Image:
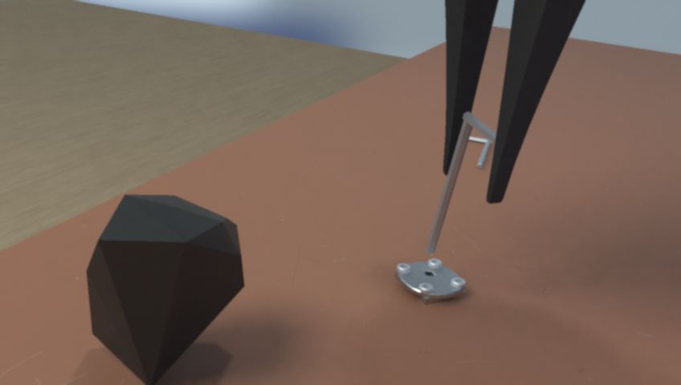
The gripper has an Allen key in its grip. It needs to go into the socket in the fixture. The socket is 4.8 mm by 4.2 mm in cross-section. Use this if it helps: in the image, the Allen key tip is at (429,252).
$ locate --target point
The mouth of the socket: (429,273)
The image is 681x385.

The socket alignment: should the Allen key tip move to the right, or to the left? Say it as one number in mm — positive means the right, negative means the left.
2

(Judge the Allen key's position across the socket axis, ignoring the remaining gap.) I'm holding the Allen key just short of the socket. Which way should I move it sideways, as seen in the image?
Right.

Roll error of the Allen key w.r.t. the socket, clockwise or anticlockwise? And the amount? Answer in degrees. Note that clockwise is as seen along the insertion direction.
Can't tell exactly from this view: somewhere between 14.0° clockwise and 35.0° anticlockwise. A closer look or another angle would help.

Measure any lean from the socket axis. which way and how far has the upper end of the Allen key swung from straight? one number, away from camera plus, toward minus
-6.6°

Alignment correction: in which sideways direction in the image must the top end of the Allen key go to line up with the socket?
Left

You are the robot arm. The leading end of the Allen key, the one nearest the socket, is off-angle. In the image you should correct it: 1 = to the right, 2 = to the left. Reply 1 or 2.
1

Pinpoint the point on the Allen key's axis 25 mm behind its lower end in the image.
(443,204)

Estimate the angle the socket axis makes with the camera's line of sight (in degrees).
62.7

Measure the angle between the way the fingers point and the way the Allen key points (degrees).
8.9

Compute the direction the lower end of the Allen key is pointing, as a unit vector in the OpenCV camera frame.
[-0.18, 0.86, 0.48]

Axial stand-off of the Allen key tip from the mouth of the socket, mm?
11 mm

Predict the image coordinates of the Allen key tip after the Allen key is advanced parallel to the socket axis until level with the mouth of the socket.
(425,274)

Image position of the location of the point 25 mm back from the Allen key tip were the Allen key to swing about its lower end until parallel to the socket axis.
(438,200)

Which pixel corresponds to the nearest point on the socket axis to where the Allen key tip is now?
(433,251)

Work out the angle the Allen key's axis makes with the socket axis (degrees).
8.9
